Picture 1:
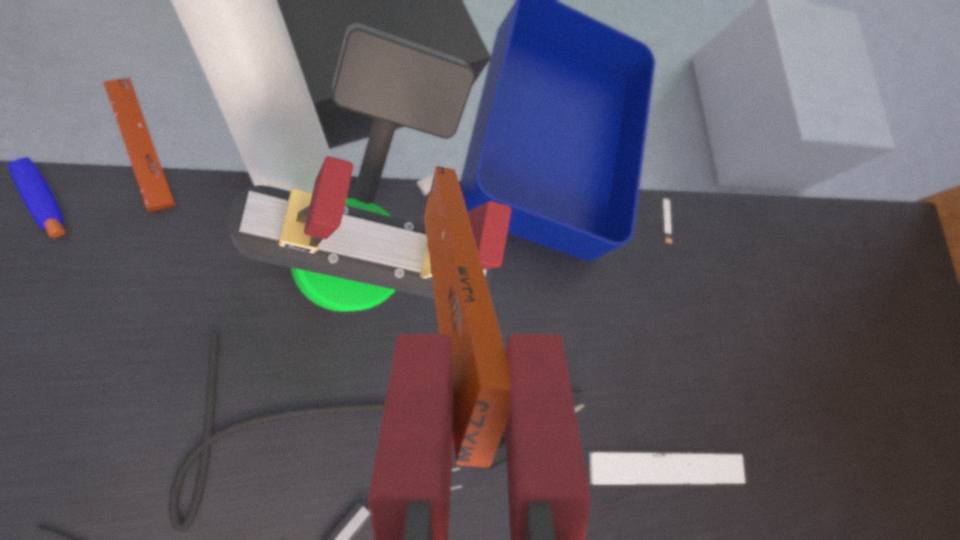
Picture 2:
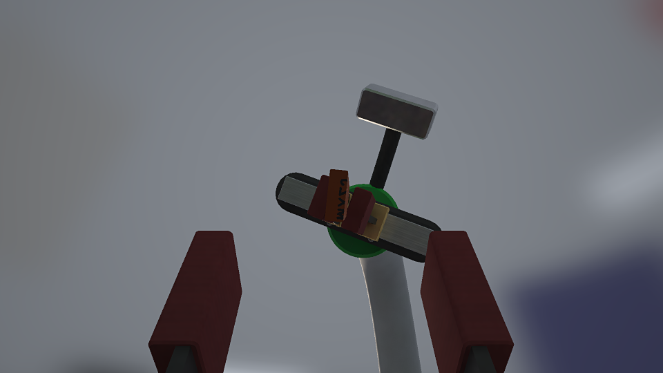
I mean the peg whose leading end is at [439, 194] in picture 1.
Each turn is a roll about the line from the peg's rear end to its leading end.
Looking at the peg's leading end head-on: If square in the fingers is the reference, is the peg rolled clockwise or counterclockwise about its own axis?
counterclockwise
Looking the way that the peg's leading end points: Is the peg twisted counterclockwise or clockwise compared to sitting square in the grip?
clockwise
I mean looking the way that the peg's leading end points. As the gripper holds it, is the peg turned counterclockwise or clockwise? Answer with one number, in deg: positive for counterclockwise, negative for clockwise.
-15
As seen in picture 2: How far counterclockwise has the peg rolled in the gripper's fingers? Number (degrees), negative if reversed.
15
